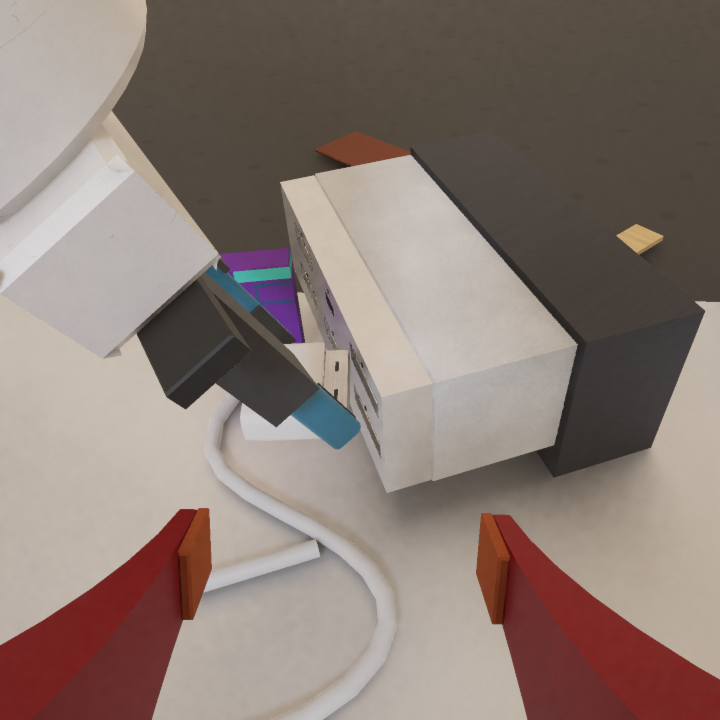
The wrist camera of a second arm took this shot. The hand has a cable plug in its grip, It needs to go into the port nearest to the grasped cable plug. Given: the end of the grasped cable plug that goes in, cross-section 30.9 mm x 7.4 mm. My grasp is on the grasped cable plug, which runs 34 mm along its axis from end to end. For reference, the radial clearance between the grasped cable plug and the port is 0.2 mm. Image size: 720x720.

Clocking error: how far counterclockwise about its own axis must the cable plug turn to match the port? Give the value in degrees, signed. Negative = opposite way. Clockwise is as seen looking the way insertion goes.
0.0
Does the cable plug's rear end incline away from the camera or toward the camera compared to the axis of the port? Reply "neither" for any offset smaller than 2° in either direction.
away
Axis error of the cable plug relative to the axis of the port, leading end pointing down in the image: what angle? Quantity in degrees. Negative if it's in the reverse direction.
12.2
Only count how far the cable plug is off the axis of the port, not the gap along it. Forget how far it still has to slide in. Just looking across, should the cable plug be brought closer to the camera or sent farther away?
farther away
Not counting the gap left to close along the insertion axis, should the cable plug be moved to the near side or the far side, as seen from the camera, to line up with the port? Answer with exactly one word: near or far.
far
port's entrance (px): (363, 378)
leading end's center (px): (349, 387)
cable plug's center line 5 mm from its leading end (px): (334, 387)
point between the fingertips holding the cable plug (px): (311, 386)
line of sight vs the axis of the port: 79.9°
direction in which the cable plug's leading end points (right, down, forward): [1.00, -0.04, -0.04]
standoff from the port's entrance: 6.2 mm
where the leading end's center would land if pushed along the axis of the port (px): (366, 382)
